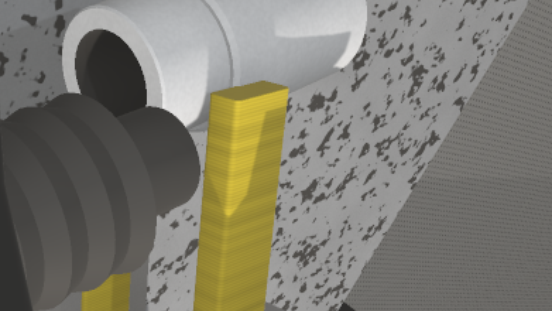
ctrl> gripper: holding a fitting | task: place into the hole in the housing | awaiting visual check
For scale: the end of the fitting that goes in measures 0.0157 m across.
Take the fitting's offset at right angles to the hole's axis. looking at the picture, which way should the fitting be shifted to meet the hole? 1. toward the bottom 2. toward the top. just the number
2

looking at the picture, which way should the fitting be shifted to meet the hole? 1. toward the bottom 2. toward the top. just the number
2

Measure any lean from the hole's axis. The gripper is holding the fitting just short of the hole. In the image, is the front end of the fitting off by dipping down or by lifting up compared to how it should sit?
down

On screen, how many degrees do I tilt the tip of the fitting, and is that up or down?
2°, up

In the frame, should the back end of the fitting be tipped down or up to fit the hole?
down

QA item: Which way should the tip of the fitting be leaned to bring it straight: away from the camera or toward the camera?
The tip should be leaned 2° away from the camera.

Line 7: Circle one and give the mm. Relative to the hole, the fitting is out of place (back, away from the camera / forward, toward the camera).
Forward, toward the camera, 15.4 mm

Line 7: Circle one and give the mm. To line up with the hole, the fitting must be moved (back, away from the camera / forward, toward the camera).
Back, away from the camera, 15.4 mm

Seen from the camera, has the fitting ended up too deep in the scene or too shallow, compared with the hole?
Too shallow
